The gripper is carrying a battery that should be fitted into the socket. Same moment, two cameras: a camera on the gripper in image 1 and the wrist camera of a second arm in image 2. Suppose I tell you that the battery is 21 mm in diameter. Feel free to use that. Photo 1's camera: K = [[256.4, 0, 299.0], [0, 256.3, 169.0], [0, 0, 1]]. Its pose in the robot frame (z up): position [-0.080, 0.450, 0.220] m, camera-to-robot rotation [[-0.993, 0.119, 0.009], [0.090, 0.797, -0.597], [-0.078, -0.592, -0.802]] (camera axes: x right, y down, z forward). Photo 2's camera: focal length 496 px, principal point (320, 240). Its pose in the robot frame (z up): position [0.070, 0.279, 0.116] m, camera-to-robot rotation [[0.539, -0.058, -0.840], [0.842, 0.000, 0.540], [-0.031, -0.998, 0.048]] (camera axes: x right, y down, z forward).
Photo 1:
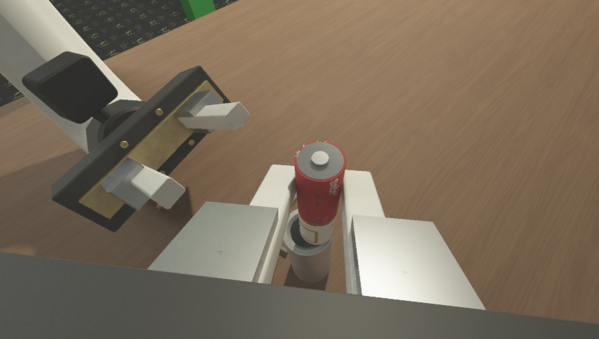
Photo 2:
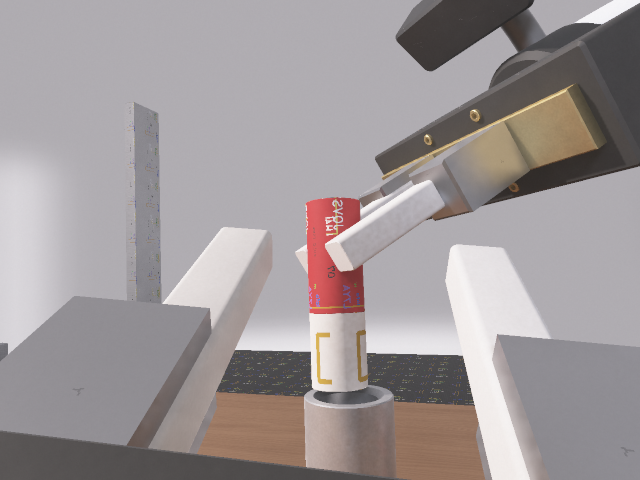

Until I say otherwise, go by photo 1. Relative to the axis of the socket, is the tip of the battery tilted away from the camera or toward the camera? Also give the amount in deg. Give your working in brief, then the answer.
Tip at (316, 228)
50 mm back along its center line: (318, 186)
If it were straight, that would be at (313, 184)
The difference has a component of 1.7 px toward the camera
At about 1.81 px/mm, that's 1.7 / 1.81 = 0.9 mm
Its back end leans asin(0.9 / 50) = 1° that way, so its tip points away from the camera
Answer: 1° away
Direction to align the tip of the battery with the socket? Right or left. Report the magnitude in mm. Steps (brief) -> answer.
Tip at (316, 228), socket at (306, 229)
Gap along the axis ≈ 1.5 mm
Pushed straight in, it lands at (316, 229)
Its miss has a component of 9.8 px right
Scale that way ≈ 1.59 px/mm
Offset = 9.8 / 1.59 = 6.2 mm
Answer: 6.2 mm left
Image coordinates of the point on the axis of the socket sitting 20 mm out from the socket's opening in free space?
(304, 215)
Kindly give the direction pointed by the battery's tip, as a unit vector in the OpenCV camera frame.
[0.03, 0.58, 0.81]
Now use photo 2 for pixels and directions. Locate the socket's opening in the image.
(348, 394)
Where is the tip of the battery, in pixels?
(340, 386)
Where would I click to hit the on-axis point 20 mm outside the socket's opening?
(346, 338)
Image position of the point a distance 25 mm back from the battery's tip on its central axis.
(337, 319)
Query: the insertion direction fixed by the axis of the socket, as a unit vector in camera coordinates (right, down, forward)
[0.03, 1.00, -0.05]
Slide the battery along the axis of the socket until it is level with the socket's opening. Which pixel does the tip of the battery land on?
(340, 390)
